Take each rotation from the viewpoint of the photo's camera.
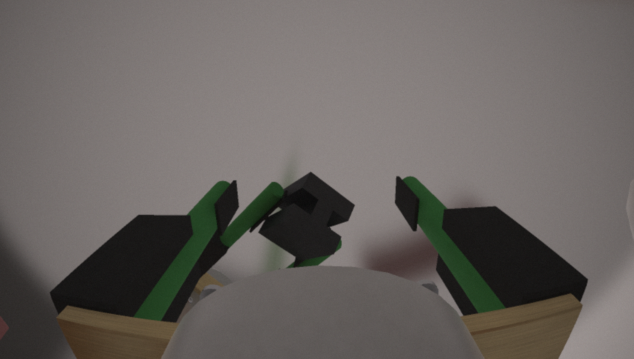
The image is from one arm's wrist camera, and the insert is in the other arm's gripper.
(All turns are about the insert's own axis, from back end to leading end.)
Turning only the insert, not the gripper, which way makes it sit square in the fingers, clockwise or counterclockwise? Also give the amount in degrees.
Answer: Clockwise, 6°
